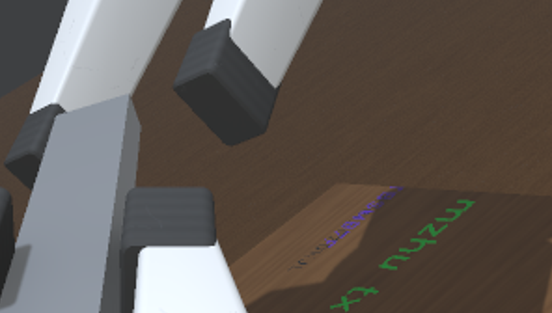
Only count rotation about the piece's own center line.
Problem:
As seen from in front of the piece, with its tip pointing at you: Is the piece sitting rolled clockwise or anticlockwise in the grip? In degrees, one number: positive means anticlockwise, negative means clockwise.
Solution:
-18

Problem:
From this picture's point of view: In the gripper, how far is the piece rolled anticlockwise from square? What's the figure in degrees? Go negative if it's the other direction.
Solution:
18

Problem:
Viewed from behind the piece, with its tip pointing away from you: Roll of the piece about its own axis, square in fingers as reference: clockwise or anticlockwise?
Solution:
Anticlockwise
